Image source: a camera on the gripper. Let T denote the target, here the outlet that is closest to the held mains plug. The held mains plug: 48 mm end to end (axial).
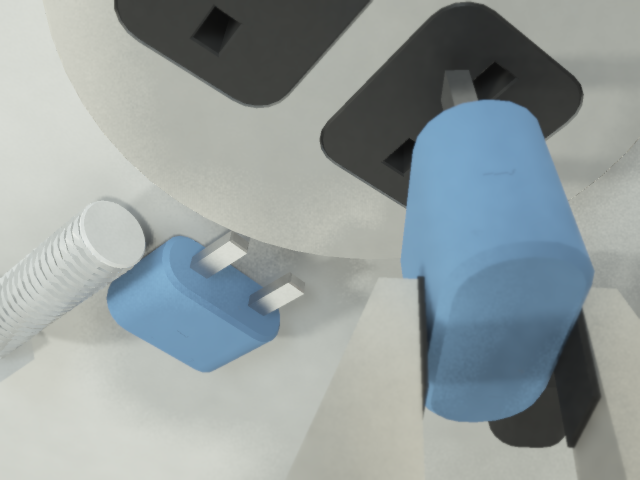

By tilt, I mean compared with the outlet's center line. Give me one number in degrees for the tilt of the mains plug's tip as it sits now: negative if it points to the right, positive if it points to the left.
+6°
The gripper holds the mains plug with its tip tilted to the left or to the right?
The tip is tilted to the left.
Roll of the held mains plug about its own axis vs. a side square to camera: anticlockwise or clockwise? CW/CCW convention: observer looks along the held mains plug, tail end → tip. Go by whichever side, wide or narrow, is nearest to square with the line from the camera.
Clockwise
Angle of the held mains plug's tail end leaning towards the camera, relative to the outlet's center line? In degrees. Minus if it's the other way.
-3
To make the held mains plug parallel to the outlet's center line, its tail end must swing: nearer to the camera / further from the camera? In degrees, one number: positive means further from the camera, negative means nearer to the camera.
-3
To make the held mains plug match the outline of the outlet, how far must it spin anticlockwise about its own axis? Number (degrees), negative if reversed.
-37
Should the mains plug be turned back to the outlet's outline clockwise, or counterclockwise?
clockwise
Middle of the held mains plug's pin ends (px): x=446, y=132
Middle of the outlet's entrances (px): x=445, y=123
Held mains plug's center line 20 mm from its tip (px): x=465, y=211
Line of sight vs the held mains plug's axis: 42°
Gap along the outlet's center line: 0.003 m
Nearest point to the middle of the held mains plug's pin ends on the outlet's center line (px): x=446, y=132
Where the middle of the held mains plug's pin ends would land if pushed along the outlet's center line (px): x=445, y=123
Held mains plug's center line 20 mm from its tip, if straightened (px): x=452, y=208
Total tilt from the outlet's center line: 7°
